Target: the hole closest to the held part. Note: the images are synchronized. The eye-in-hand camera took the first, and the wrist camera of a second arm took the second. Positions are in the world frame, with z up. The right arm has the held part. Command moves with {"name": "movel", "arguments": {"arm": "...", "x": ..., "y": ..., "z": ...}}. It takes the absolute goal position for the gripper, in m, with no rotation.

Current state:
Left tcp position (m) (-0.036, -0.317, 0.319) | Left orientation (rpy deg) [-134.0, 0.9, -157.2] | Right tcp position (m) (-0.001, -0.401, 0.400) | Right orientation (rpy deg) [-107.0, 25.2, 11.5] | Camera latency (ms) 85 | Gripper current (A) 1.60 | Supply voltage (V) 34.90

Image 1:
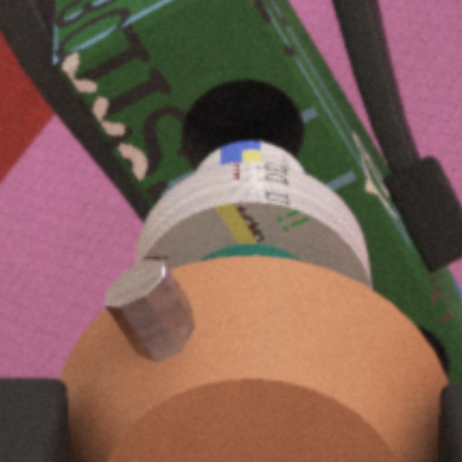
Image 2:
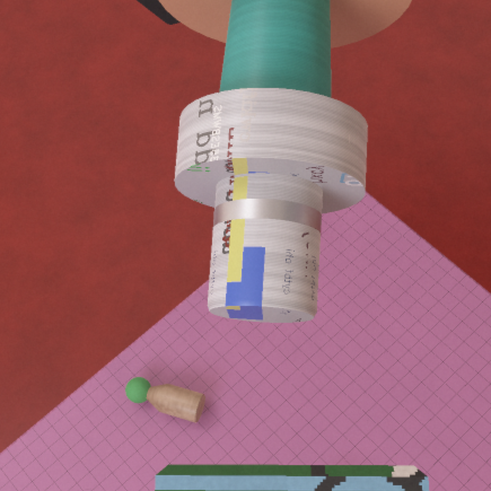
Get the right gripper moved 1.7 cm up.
{"name": "movel", "arguments": {"arm": "right", "x": -0.001, "y": -0.401, "z": 0.417}}
